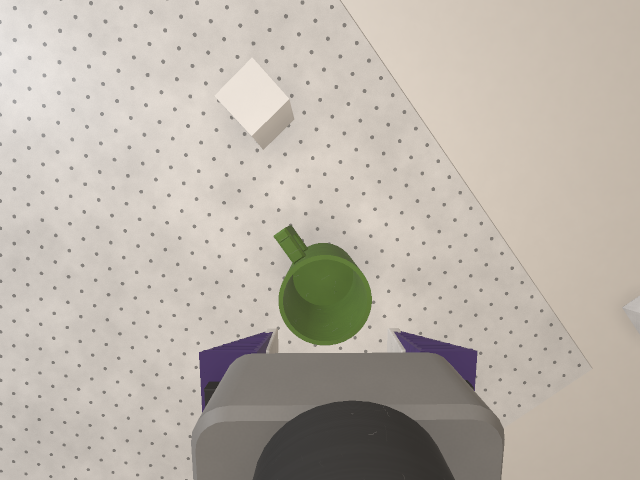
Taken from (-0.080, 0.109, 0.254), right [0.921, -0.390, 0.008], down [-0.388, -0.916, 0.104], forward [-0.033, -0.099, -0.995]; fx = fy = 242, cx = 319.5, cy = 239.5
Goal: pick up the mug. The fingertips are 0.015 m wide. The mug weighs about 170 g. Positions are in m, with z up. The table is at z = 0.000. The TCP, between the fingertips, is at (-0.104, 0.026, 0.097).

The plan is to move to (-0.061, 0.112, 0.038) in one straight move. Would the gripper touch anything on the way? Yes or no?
Yes

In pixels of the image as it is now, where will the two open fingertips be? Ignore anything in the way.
(294, 202) and (378, 202)
